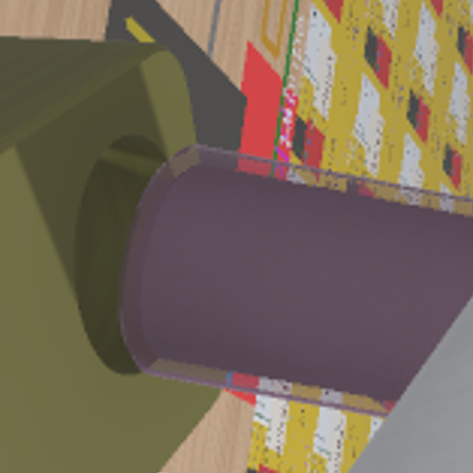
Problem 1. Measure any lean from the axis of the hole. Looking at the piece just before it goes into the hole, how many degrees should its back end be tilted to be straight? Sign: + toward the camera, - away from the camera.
+2.6°

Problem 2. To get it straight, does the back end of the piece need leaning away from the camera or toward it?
Toward the camera

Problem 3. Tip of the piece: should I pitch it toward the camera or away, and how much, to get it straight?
Away, 2.6°

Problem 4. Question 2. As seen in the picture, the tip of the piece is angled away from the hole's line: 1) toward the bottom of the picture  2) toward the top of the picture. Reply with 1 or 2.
2

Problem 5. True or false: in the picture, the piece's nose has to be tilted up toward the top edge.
False
